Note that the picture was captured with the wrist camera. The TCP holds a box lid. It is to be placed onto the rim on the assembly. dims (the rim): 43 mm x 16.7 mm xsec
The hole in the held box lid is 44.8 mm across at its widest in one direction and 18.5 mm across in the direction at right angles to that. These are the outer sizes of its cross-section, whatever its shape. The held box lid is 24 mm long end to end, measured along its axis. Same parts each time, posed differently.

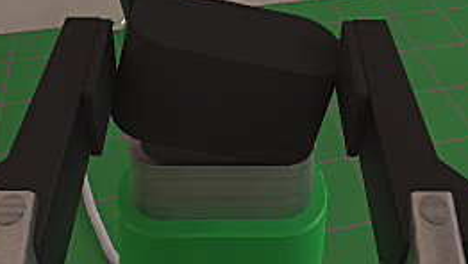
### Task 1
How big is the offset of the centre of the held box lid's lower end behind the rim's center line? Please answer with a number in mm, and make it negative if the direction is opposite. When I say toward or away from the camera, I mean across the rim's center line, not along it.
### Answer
-0.6

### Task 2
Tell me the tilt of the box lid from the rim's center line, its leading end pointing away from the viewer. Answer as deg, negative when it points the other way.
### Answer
-2

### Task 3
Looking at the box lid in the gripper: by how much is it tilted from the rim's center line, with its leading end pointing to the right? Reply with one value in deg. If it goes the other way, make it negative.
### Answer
-13

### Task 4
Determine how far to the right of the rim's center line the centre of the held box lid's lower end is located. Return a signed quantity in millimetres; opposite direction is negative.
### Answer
-2.2

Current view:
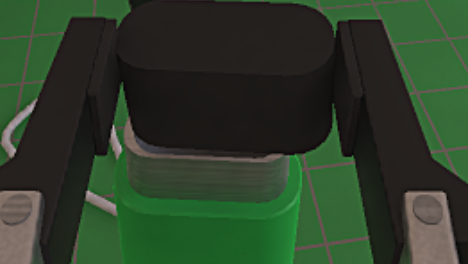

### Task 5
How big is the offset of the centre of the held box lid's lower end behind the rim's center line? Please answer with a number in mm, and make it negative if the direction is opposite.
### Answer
-8.9

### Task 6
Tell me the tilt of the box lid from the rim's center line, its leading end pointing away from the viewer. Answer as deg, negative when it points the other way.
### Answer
0

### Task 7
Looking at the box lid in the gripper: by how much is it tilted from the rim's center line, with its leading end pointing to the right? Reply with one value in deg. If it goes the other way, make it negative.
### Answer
+5

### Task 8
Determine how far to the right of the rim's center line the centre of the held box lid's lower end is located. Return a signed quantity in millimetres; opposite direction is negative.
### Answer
+5.5

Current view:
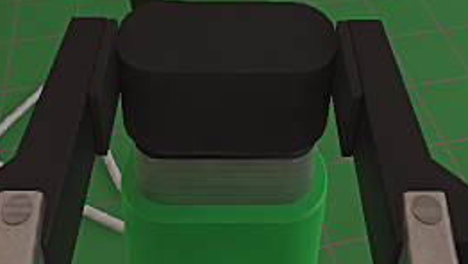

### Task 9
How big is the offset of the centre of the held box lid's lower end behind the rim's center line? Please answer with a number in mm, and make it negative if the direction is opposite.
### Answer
+0.8

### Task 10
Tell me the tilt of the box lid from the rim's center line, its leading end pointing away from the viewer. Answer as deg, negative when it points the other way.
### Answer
0

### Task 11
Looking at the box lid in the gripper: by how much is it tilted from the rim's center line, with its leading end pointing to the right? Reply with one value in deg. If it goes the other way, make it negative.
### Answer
0

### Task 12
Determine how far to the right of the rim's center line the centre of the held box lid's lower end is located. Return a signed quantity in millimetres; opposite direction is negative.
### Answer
+0.1
